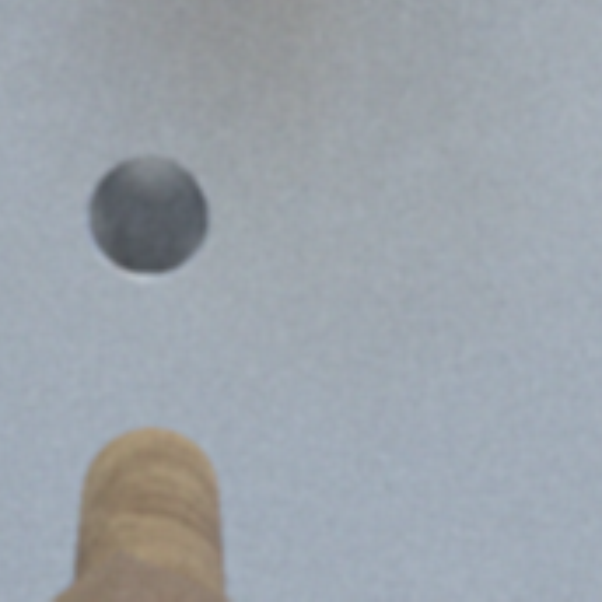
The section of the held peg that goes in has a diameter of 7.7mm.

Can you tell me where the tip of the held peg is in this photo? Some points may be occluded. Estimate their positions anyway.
(150, 493)

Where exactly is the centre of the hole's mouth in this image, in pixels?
(148, 218)

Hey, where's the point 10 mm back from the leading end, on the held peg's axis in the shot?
(149, 581)

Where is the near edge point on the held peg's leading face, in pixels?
(158, 434)

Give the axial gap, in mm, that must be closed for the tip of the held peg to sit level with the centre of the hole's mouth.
35 mm

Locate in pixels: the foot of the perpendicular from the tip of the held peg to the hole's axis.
(108, 456)

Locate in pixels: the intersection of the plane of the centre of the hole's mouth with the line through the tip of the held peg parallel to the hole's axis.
(179, 245)

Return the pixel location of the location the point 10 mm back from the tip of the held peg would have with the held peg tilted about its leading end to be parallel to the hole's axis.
(138, 595)

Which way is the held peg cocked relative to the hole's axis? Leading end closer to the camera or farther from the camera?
farther

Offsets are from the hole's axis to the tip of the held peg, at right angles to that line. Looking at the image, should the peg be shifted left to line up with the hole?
Yes

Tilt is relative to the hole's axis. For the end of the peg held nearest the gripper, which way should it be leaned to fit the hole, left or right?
left

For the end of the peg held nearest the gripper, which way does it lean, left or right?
right

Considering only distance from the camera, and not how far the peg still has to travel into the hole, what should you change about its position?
Move it closer to the camera

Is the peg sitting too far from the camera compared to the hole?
Yes
